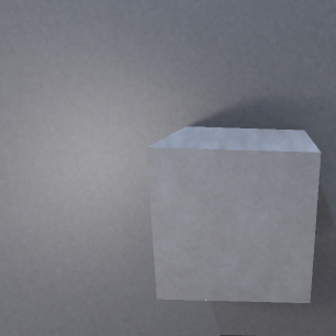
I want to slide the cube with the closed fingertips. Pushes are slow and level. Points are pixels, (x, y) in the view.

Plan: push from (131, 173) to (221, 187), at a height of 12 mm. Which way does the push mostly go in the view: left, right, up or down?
right

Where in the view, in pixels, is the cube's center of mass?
(240, 203)

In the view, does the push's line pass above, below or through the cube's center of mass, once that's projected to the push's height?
Through it

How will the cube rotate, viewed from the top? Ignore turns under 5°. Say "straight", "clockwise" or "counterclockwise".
straight
